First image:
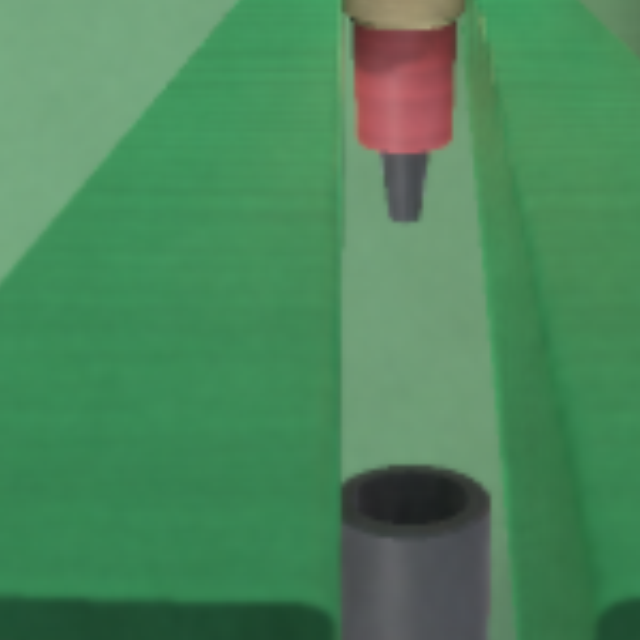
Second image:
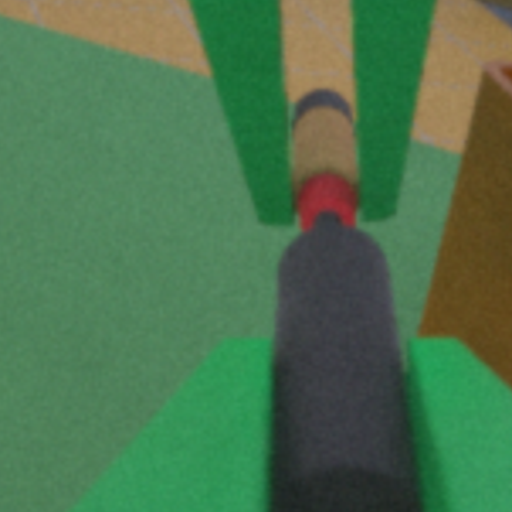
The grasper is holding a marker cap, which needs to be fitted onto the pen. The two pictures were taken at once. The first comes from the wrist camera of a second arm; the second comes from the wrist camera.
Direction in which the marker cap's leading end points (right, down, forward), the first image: [-0.01, -0.99, -0.16]
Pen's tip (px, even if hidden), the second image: [328, 240]
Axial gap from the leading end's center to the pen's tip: 21 mm
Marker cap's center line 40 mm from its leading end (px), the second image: [342, 450]
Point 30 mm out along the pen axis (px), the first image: [405, 587]
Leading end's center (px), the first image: [410, 498]
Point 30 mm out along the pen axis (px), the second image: [333, 340]
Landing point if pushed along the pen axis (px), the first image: [410, 233]
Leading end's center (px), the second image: [333, 275]
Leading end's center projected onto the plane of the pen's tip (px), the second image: [329, 212]
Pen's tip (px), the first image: [404, 217]
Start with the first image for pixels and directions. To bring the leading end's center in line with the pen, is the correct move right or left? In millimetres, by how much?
0 mm
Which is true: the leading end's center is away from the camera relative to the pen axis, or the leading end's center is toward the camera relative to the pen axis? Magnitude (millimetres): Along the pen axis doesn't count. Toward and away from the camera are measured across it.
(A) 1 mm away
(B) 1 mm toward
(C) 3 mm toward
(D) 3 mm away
C
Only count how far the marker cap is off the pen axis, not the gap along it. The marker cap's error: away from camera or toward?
Toward the camera.
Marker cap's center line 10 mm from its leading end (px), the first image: [410, 615]
